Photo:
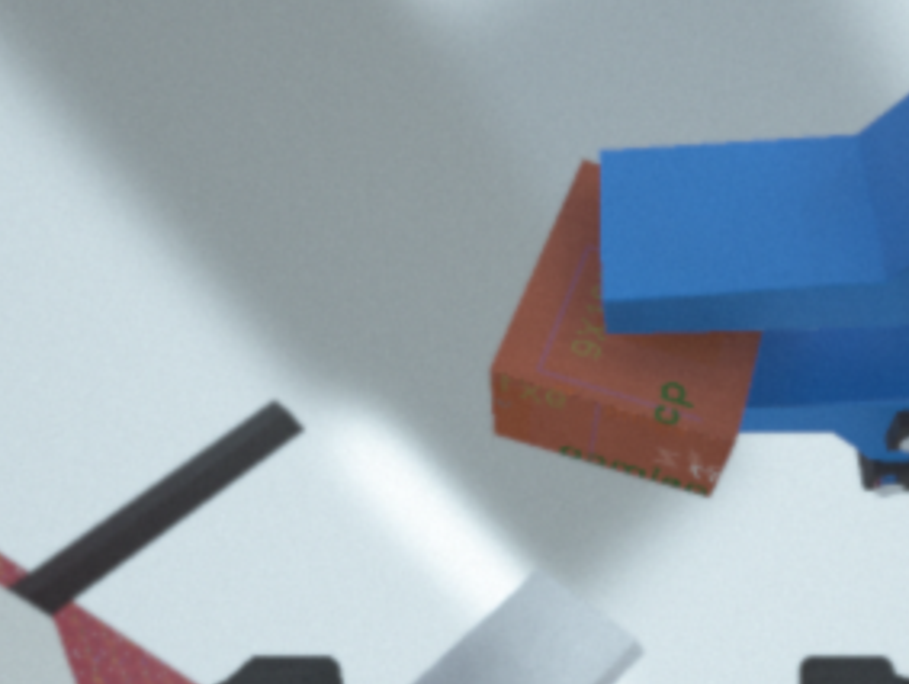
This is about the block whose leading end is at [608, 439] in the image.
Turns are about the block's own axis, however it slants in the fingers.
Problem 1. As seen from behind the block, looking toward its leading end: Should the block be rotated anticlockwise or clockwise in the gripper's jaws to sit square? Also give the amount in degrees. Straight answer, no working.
9° clockwise
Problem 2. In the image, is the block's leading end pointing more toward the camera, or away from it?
toward
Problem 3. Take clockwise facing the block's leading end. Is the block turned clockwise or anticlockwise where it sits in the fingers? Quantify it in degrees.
9° clockwise
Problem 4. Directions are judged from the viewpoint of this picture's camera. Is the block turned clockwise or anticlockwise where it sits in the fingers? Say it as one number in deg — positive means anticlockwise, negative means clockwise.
-9
